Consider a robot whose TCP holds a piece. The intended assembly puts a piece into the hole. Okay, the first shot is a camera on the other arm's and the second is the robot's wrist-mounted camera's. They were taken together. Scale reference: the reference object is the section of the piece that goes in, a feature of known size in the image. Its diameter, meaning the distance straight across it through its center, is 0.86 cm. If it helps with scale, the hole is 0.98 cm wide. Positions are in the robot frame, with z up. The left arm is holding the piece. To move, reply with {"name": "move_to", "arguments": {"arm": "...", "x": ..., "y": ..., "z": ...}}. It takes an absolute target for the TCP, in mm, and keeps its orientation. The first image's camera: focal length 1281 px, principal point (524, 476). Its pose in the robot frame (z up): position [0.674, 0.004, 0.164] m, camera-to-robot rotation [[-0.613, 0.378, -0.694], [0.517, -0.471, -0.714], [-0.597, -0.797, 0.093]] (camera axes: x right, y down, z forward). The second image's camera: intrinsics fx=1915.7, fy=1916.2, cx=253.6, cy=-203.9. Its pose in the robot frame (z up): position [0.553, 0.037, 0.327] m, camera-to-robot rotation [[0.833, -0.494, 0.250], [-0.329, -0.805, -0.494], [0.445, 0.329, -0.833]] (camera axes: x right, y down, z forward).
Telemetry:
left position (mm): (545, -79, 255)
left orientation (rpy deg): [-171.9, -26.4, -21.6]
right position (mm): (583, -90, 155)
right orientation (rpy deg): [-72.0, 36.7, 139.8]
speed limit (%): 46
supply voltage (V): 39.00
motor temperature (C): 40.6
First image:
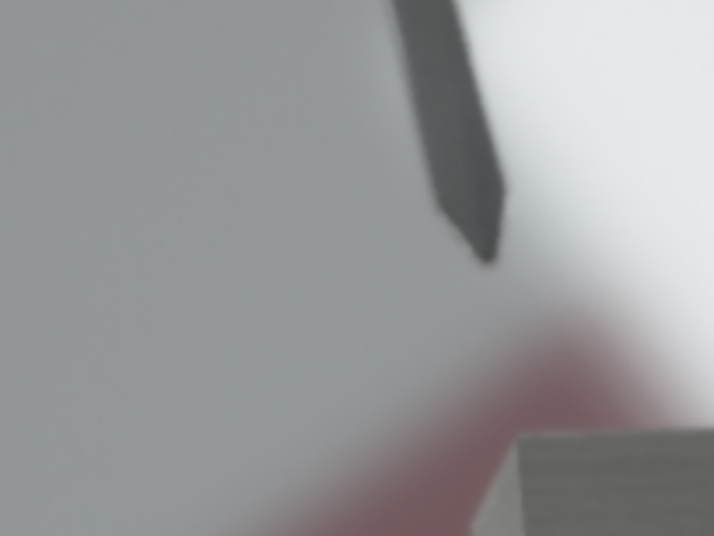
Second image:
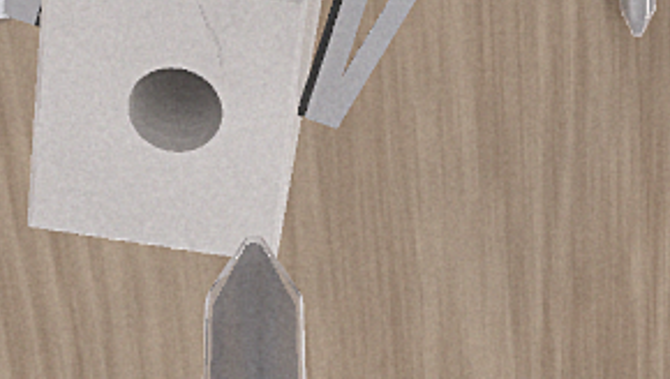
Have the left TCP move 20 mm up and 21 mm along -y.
{"name": "move_to", "arguments": {"arm": "left", "x": 545, "y": -100, "z": 275}}
